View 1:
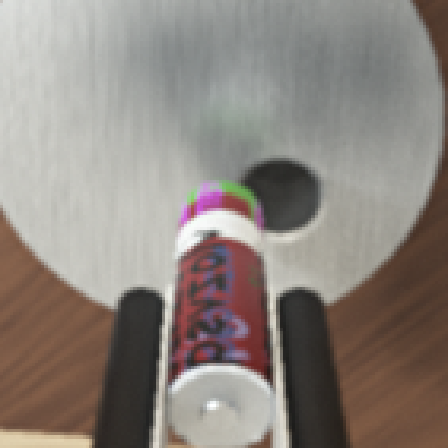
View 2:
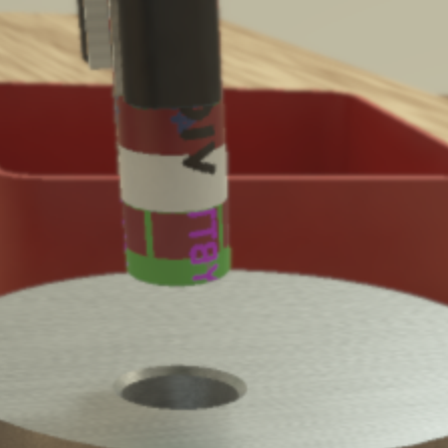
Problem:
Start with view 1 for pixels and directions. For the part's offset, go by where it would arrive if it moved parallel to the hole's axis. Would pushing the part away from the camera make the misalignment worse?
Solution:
No
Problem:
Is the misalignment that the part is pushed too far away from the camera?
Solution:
No
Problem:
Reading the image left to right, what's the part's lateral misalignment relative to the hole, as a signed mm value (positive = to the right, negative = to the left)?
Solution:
-10.7 mm
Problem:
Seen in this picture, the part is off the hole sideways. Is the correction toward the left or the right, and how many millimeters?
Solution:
Toward the right, 10.7 mm
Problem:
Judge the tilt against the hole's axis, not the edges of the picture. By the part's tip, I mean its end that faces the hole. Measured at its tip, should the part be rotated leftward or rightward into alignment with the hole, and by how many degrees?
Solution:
Rightward, 4.1°
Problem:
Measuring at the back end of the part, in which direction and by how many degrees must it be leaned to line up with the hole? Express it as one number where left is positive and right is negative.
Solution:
+4.1°
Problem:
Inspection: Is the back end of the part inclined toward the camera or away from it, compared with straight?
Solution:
The back end is inclined 4.0° away from the camera.
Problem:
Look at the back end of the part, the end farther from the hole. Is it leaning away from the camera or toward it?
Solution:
Away
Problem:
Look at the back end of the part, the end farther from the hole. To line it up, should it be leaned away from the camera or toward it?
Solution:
Toward it
